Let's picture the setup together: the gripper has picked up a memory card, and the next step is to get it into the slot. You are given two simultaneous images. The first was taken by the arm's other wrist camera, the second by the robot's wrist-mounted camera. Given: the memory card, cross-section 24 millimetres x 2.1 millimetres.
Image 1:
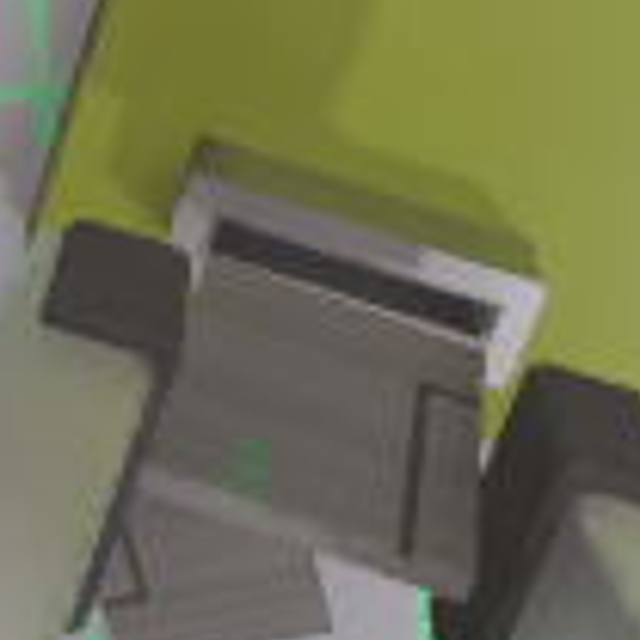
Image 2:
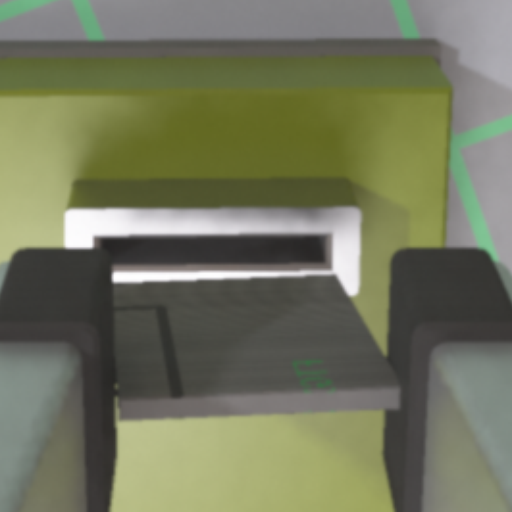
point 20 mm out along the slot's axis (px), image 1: (353, 387)

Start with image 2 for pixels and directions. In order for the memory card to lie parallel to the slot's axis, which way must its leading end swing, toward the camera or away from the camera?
toward
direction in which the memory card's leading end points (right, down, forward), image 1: [0.13, -0.38, 0.92]
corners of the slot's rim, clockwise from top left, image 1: (217, 221), (494, 310), (480, 342), (206, 254)
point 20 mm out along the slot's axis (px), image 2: (217, 328)
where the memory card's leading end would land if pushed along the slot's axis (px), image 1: (343, 273)
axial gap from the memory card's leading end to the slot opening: 8.0 mm
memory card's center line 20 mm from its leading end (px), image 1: (318, 439)
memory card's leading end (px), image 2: (223, 286)
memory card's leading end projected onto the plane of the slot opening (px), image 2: (221, 258)
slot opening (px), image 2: (213, 253)
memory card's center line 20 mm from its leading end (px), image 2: (245, 353)

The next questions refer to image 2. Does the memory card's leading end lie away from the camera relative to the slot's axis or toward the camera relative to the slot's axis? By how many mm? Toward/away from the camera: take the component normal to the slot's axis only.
0.6 mm away
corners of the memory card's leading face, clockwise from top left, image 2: (108, 281), (335, 273), (335, 291), (109, 300)

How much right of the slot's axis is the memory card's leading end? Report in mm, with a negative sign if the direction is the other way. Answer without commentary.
0.8

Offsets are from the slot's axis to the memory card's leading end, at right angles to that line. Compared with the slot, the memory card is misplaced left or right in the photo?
Right
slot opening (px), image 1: (350, 282)
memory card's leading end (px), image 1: (343, 312)
